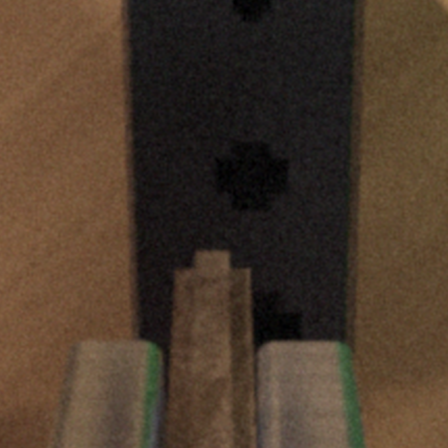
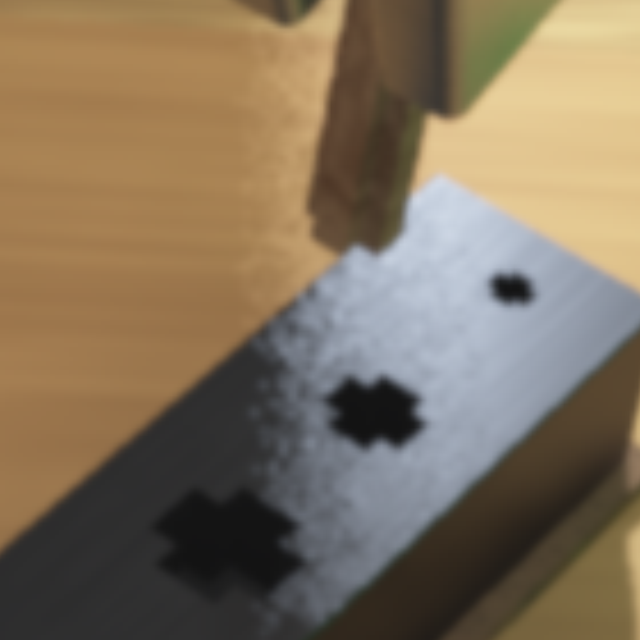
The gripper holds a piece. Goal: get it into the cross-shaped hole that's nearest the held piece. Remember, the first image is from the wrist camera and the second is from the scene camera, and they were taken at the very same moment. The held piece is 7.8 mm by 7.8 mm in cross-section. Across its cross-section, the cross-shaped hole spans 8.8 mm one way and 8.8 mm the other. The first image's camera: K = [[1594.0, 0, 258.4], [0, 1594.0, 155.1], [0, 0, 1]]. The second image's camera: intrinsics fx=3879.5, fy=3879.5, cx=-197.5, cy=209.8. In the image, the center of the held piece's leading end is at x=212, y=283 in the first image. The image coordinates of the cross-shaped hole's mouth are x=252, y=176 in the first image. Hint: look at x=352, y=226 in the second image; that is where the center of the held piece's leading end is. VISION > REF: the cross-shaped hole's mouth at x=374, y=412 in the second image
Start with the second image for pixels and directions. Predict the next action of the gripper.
Move the piece 4.7 mm right. Then guide it straight in.

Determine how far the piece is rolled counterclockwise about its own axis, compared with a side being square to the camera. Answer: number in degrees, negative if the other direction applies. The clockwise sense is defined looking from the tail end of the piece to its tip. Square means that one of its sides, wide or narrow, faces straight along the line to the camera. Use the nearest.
-28.5
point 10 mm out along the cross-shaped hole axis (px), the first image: x=251, y=213
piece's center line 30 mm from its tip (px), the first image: x=211, y=442
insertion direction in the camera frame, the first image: [0.00, -0.39, 0.92]
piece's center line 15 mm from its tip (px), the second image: x=379, y=98
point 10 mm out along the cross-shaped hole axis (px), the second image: x=389, y=334
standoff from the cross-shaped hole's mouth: 22.3 mm
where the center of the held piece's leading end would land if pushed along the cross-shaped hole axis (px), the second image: x=322, y=404
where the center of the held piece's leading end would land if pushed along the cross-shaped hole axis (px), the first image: x=218, y=195

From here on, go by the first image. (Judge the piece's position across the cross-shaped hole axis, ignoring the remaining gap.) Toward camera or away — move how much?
2.6 mm toward the camera.
